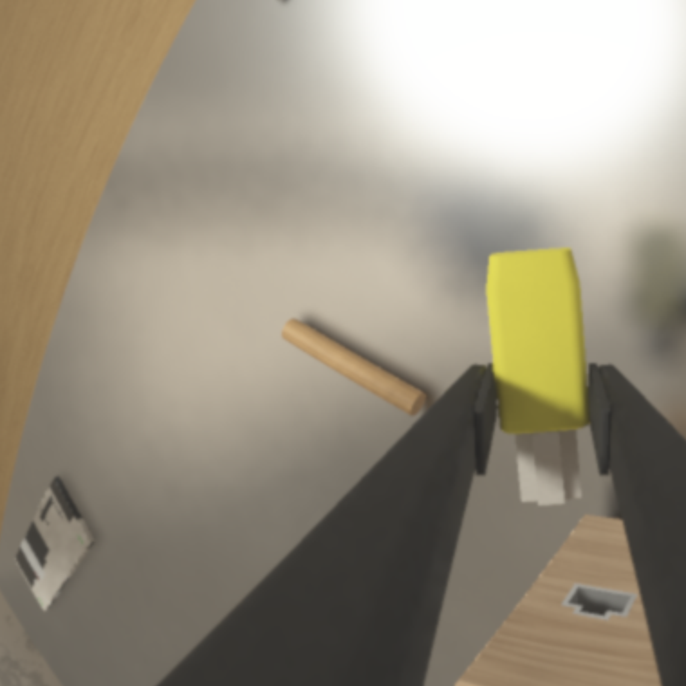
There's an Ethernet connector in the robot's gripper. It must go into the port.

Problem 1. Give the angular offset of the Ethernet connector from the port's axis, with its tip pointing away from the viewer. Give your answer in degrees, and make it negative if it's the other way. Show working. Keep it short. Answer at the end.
If it were straight, the Ethernet connector would be seen about 65° from end-on
It's seen about 67° from end-on
Its tail end leans 67 - 65 = 2° away from the viewer, so its tip points toward the viewer
Answer: -2

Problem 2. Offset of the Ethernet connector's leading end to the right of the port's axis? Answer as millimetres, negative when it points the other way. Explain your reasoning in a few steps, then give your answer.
Tip at (551,494), port at (599,599)
Gap along the axis ≈ 26.5 mm
Pushed straight in, it lands at (550,603)
Its miss has a component of 49.0 px to the left
Scale that way ≈ 4.7 px/mm
Offset = 49.0 / 4.7 = 10.4 mm
Answer: -10.4

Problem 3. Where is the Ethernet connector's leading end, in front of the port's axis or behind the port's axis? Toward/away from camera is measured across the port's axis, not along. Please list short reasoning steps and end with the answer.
Tip at (551,494), port at (599,599)
Gap along the axis ≈ 26.5 mm
Pushed straight in, it lands at (550,603)
Its miss has a component of 4.1 px toward the viewer
Scale that way ≈ 2.55 px/mm
Offset = 4.1 / 2.55 = 1.6 mm
Answer: In front

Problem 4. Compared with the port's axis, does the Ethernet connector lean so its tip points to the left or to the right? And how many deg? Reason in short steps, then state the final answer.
Tip at (551,494)
30 mm back along its center line: (538,347)
If it were straight, that would be at (551,347)
The difference has a component of 13.3 px to the left
At about 5.34 px/mm, that's 13.3 / 5.34 = 2.5 mm
Its tail end leans asin(2.5 / 30) = 5° that way, so its tip points to the right
Answer: Right, 5°

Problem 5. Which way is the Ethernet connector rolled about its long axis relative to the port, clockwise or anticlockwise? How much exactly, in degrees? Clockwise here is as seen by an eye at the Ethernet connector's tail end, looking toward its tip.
Anticlockwise, 21°

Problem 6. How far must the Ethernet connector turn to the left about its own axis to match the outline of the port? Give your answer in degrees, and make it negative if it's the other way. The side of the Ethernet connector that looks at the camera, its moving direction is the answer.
+21
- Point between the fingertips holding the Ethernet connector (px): (542,390)
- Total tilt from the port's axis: 5°
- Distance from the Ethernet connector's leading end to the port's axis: 10.5 mm
